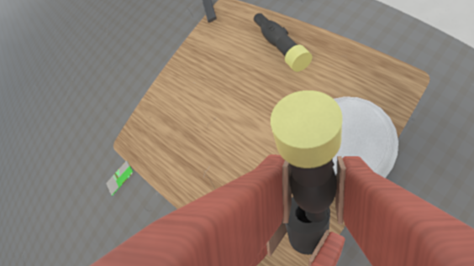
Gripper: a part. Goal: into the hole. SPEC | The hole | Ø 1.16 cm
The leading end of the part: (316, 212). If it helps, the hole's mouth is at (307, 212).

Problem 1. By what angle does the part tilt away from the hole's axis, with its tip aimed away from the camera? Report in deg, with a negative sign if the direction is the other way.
5
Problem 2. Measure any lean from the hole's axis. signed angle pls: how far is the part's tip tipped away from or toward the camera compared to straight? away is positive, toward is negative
+5°
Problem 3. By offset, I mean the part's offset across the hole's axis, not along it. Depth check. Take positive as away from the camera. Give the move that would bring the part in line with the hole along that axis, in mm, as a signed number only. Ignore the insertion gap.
+1.7
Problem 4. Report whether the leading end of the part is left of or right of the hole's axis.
Right
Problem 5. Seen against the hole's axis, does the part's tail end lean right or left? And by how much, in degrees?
2° left
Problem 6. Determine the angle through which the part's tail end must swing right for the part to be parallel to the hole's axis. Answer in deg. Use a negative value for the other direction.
2
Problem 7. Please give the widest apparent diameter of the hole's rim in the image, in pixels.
23
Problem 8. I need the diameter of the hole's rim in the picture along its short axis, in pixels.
20
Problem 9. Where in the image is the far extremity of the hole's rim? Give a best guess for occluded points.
(306, 202)
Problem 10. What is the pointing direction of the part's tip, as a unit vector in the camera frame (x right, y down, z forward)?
[0.05, 0.50, 0.86]
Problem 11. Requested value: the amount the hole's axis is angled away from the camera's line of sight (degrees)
26
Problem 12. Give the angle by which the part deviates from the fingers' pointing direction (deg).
43
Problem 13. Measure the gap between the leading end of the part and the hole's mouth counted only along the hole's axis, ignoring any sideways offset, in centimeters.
0.34
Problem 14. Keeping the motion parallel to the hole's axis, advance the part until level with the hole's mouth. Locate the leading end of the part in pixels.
(316, 215)
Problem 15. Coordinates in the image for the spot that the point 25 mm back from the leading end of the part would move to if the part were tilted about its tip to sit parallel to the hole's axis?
(316, 186)
